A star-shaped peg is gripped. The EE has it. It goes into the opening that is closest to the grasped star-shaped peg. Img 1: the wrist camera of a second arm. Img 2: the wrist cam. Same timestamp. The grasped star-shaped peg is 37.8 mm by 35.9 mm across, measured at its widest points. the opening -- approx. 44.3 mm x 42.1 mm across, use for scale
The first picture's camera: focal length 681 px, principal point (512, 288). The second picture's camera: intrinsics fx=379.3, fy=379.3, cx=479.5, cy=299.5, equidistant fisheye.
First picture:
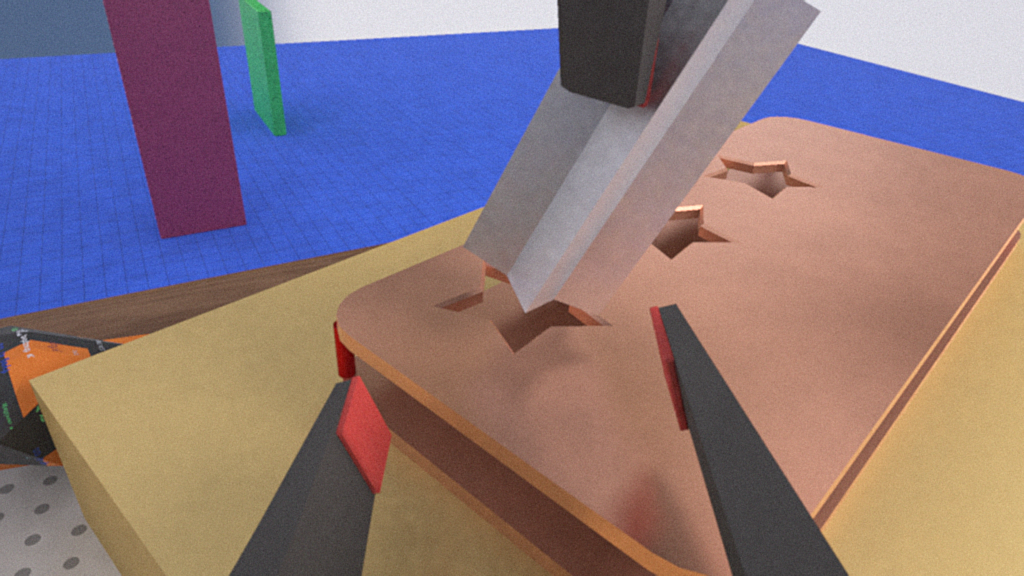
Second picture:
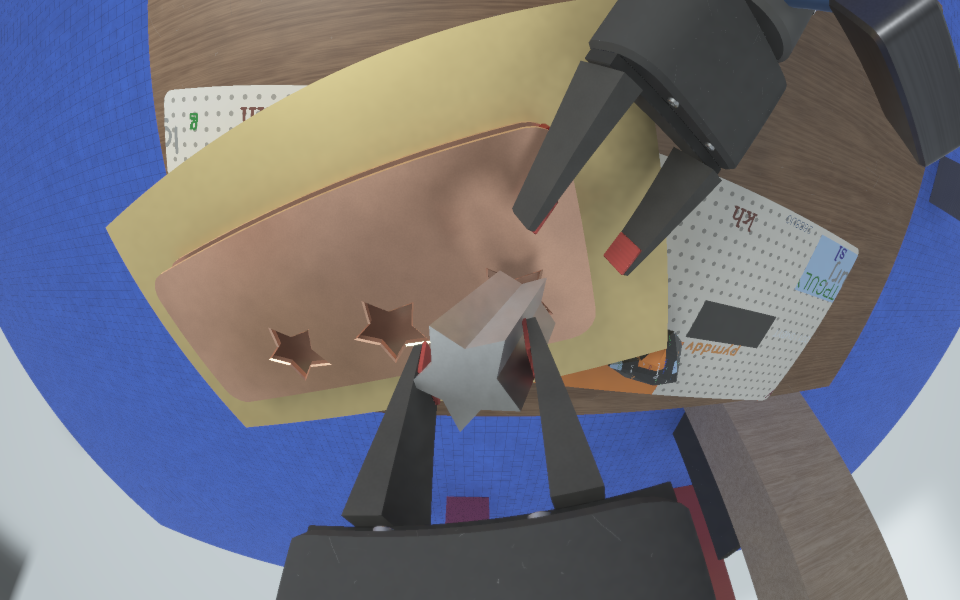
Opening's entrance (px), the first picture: (524, 300)
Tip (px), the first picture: (534, 269)
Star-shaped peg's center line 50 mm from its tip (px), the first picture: (642, 96)
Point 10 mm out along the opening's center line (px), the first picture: (527, 268)
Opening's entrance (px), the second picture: (511, 301)
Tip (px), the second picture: (519, 305)
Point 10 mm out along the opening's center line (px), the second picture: (513, 312)
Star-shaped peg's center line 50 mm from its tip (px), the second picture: (491, 343)
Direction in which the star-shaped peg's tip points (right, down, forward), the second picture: [0.31, -0.27, 0.91]
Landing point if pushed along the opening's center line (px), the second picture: (517, 290)
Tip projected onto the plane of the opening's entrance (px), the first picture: (530, 316)
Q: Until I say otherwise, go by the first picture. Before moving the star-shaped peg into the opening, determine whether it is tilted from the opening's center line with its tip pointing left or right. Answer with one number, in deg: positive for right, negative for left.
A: -24.0
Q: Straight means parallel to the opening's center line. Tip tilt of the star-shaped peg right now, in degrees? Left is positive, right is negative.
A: +24.0°
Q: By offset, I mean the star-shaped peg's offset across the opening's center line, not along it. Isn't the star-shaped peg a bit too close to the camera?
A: Yes
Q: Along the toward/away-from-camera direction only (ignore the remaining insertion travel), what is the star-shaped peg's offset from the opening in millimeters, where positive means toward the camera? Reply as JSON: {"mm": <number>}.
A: {"mm": 7.6}
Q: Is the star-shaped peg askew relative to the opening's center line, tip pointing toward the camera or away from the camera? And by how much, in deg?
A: Away, 3.4°
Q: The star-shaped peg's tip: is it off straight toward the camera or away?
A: Away, by 3.4°.
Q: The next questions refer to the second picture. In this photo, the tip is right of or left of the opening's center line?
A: Right
